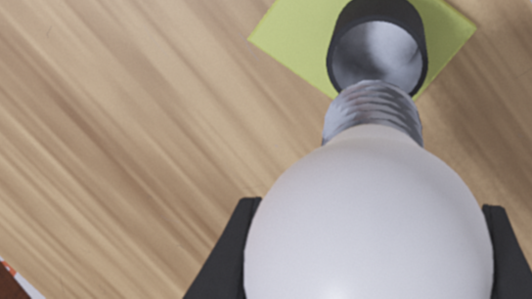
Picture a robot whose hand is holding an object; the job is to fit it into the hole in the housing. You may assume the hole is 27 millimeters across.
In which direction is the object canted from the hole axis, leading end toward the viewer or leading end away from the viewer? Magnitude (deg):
1° toward

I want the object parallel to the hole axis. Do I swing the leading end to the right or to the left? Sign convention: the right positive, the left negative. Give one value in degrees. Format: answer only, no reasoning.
1

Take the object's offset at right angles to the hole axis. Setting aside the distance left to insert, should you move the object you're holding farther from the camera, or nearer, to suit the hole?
Nearer

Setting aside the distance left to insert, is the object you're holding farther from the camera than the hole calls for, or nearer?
Farther

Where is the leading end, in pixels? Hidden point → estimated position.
(373, 121)

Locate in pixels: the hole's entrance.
(377, 64)

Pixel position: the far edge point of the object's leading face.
(370, 160)

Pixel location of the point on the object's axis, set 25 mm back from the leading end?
(371, 172)

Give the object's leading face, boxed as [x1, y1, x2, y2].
[329, 81, 417, 160]

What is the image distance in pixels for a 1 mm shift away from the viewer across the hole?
3.1

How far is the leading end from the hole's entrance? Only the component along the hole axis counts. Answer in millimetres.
24.0 mm

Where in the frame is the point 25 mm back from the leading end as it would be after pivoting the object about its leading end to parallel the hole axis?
(369, 170)

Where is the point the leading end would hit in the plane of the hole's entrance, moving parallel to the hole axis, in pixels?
(376, 86)
